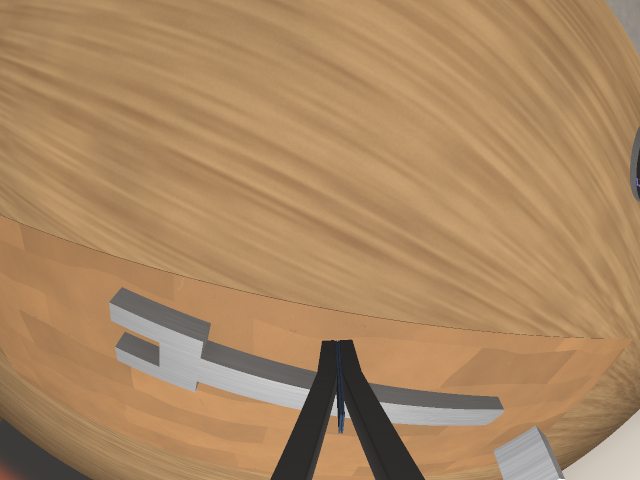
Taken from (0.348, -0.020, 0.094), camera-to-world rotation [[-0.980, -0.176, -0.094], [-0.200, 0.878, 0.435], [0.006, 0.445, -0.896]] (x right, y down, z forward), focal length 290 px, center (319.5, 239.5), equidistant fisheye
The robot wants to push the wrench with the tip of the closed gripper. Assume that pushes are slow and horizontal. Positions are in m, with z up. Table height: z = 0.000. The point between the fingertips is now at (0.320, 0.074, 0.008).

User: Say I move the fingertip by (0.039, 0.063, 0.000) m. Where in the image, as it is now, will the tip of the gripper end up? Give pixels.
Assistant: (244, 408)

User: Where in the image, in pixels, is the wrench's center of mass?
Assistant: (324, 394)

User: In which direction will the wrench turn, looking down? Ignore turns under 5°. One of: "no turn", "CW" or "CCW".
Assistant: CCW

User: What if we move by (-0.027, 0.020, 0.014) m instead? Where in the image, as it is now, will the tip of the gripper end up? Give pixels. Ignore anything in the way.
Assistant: (382, 404)
